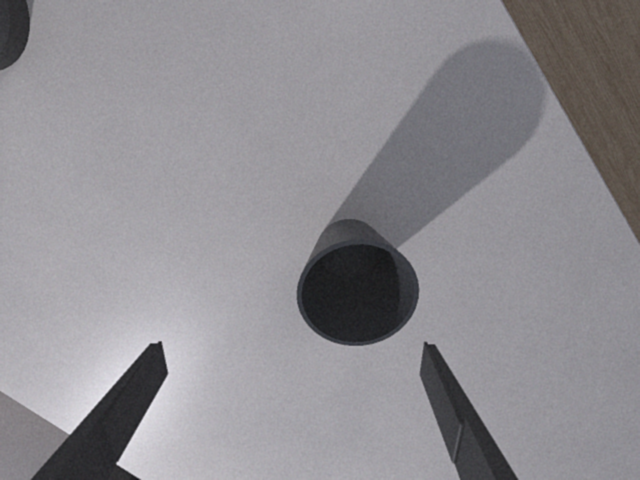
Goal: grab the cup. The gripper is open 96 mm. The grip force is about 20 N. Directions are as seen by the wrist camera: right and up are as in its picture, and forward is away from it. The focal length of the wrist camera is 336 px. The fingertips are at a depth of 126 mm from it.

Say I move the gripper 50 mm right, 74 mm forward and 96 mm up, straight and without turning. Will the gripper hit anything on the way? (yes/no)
no

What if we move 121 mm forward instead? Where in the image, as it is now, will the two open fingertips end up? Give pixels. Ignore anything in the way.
(241, 300) and (371, 300)

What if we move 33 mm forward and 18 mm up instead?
(197, 294) and (400, 294)
